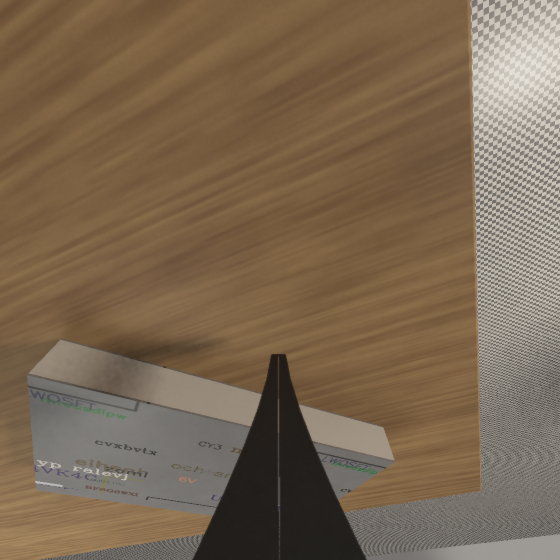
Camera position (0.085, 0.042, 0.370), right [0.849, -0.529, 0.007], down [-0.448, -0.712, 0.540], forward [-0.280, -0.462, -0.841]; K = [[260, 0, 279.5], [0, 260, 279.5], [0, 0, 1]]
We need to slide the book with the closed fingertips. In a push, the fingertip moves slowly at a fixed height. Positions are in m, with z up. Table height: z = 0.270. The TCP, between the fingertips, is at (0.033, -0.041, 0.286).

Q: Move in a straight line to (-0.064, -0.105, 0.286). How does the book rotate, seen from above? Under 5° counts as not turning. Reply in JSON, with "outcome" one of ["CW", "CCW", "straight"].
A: {"outcome": "straight"}

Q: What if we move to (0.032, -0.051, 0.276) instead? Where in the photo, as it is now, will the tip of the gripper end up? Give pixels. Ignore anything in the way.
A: (286, 354)

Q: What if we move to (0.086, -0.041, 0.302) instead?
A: (402, 339)

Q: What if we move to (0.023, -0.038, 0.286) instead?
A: (257, 362)

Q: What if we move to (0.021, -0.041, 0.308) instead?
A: (254, 409)
